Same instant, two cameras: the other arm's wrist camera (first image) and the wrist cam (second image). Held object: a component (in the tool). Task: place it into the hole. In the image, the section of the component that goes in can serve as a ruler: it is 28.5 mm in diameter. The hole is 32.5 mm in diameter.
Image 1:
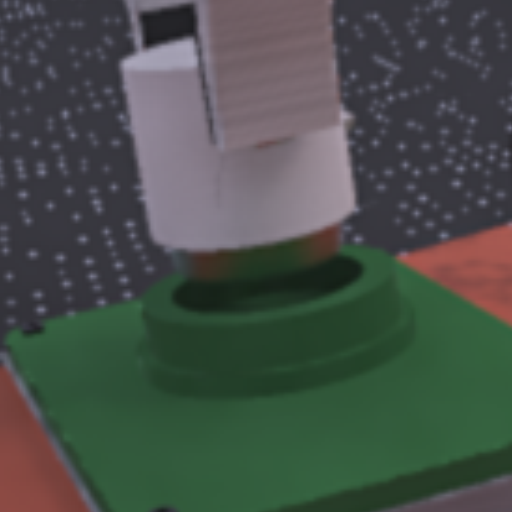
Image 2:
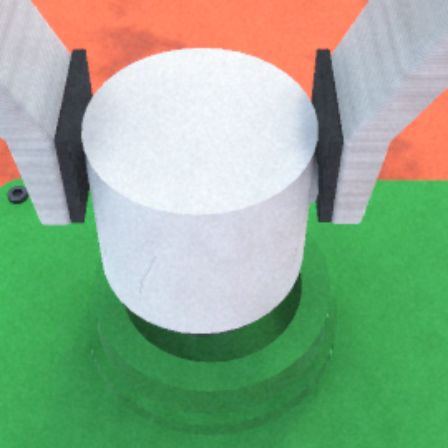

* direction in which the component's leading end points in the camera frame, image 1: [0.15, 0.97, 0.21]
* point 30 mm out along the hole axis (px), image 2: (210, 168)
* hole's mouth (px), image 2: (211, 280)
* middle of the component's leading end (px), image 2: (203, 269)
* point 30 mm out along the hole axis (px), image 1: (238, 107)
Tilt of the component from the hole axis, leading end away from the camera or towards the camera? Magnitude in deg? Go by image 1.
0°
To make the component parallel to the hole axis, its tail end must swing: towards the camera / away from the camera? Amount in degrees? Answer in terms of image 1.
0°
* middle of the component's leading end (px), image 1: (259, 258)
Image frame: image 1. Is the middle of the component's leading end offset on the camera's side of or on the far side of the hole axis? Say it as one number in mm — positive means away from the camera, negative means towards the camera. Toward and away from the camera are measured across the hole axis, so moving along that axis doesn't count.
+1.4
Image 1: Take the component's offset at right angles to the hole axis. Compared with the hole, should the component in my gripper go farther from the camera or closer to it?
It should go closer to the camera.
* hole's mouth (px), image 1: (267, 281)
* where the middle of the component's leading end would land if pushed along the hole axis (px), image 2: (203, 281)
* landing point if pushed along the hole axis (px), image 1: (263, 280)
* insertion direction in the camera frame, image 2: [-0.01, 0.71, 0.71]
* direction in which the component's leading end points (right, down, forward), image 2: [-0.01, 0.71, 0.71]
